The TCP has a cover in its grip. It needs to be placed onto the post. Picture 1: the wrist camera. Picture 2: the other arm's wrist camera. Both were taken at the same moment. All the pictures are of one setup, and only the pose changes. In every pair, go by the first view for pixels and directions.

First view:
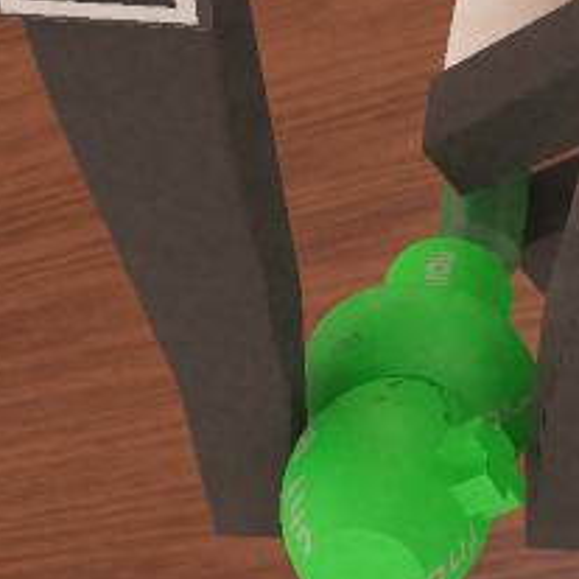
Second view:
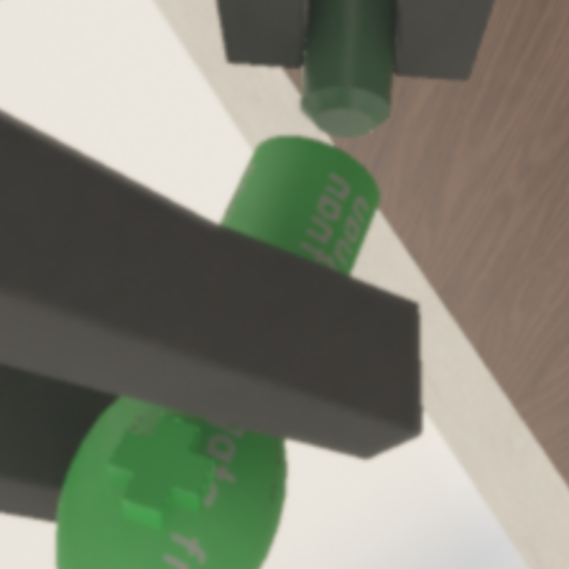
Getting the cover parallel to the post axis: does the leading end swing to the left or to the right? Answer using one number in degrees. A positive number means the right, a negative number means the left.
-4

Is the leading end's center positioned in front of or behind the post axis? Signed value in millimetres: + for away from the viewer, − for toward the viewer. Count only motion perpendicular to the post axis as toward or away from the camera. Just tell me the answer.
-2
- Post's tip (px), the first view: (475, 265)

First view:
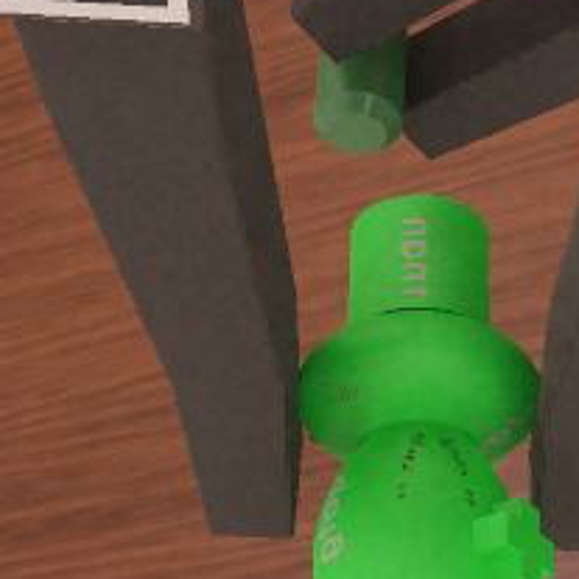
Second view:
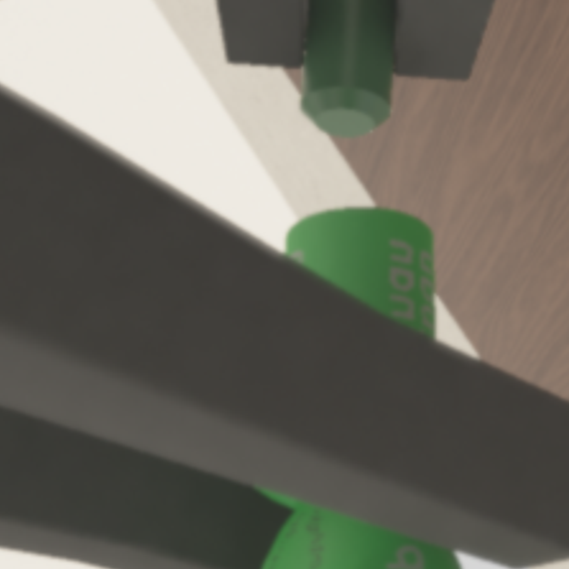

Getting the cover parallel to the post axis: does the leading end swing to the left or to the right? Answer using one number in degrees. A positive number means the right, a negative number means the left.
+2

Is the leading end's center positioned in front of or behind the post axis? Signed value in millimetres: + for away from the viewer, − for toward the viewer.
-3
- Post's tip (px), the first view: (357, 134)

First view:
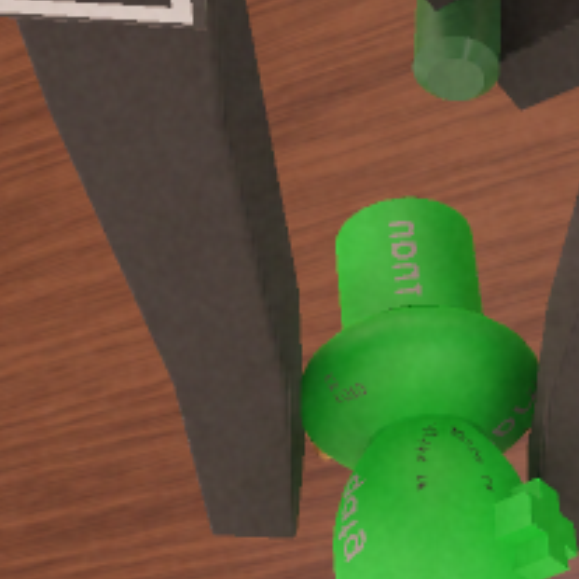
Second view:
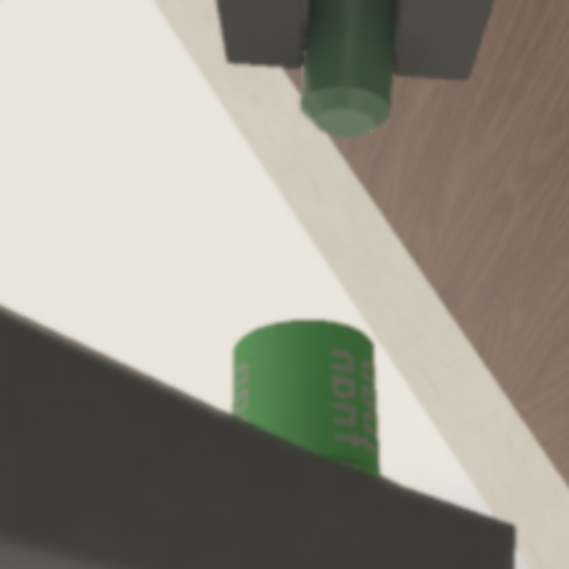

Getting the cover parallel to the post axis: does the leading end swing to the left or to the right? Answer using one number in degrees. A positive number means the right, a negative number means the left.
+7

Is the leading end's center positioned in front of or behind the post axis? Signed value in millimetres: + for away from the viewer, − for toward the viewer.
+1
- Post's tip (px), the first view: (455, 79)

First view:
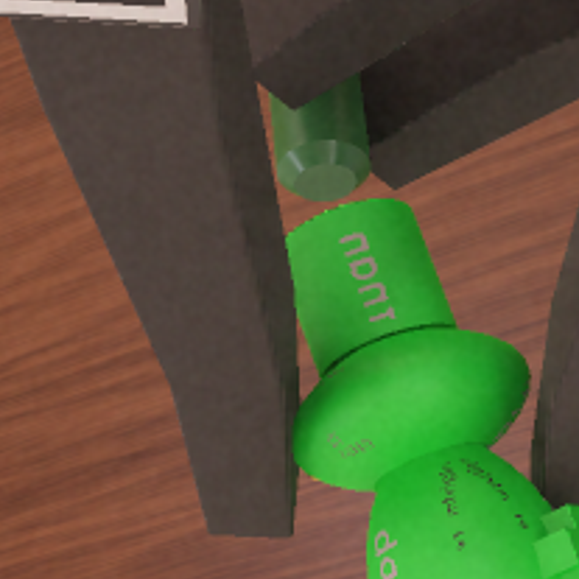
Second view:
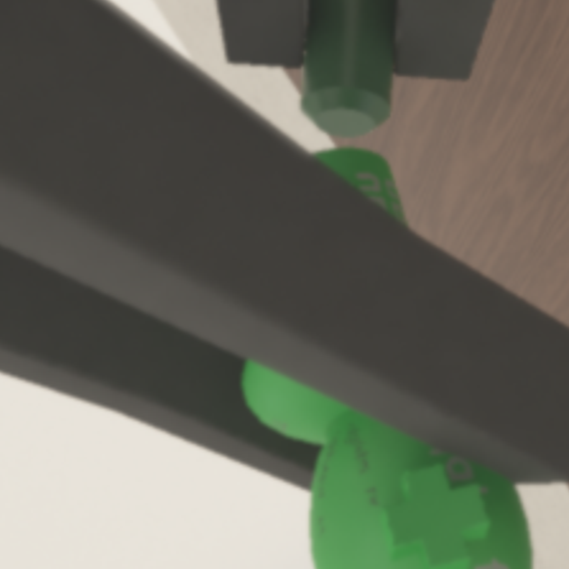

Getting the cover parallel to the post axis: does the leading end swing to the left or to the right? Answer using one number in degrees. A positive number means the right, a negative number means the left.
+13

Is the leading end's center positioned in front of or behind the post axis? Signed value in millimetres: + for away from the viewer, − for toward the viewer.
-4
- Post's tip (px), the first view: (325, 183)

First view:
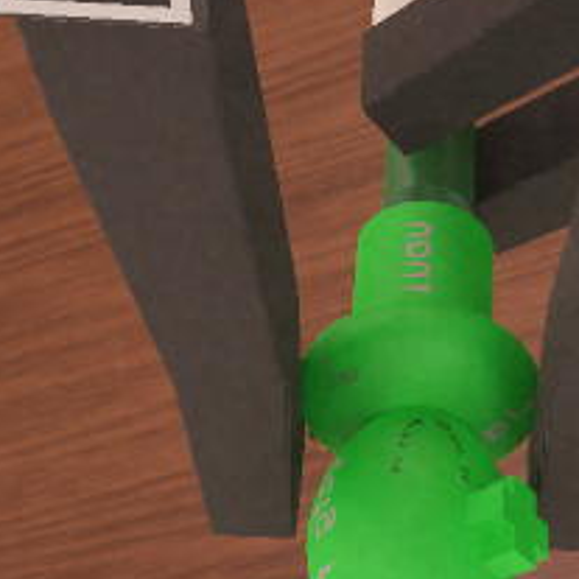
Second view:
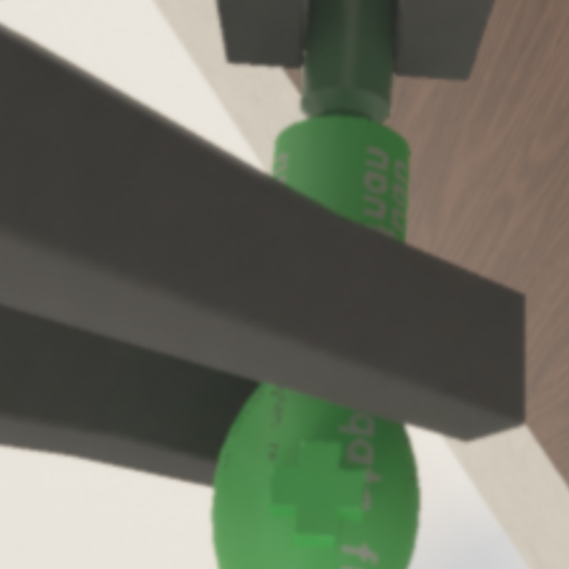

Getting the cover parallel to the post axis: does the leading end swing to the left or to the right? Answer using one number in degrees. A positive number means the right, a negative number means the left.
0

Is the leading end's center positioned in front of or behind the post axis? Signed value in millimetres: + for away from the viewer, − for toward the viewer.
0
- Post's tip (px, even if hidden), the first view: (426, 228)
